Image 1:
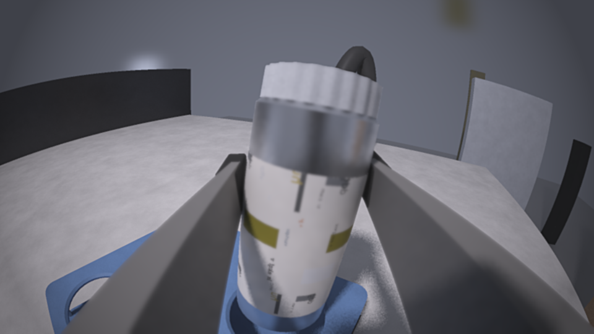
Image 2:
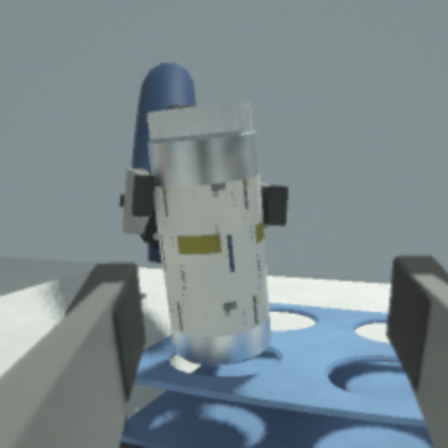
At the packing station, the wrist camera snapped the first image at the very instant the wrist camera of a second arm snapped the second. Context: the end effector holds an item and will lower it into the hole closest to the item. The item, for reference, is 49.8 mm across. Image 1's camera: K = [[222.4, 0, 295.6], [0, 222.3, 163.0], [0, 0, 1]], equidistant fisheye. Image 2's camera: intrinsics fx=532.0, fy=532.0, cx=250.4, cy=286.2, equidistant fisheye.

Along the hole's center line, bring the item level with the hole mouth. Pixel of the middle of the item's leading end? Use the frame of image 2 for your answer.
(223, 358)
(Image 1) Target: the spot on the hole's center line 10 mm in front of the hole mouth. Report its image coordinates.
(277, 302)
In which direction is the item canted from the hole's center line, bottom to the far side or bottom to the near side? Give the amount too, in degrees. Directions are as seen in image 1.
near side, 5.6°
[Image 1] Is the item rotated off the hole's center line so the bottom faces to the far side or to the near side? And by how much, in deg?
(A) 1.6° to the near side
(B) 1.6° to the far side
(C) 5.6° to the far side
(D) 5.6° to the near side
D
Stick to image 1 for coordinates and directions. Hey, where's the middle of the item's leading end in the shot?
(280, 299)
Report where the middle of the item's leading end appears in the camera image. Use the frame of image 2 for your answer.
(223, 345)
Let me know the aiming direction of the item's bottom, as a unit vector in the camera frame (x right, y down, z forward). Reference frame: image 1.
[-0.17, 0.96, 0.24]
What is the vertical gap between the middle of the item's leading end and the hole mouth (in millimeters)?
7 mm
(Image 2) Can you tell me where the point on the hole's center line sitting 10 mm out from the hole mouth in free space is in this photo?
(224, 337)
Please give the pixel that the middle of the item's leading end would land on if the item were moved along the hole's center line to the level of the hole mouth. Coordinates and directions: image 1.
(279, 305)
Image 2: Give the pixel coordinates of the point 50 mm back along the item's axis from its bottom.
(213, 250)
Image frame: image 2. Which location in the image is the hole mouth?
(224, 355)
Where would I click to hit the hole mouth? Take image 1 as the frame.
(277, 311)
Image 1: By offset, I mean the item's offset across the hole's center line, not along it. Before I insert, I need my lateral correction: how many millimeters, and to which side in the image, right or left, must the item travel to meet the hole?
2 mm, left
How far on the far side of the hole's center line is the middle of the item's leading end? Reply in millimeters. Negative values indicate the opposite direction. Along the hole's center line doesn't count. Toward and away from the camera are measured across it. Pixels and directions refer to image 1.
4
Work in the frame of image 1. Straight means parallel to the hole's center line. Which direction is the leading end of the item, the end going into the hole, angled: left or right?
left
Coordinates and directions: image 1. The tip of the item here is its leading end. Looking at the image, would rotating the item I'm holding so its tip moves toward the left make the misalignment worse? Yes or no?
Yes
